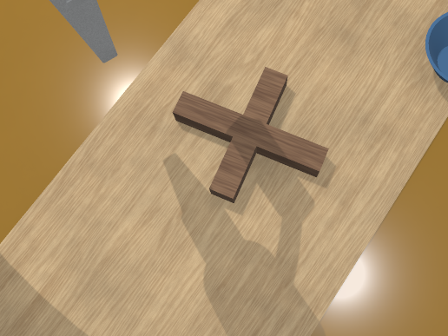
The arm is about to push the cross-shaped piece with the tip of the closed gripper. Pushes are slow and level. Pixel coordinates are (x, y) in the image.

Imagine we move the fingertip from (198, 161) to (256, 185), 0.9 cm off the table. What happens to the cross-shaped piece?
It slides, and turns counterclockwise by about 30° (seen from above).
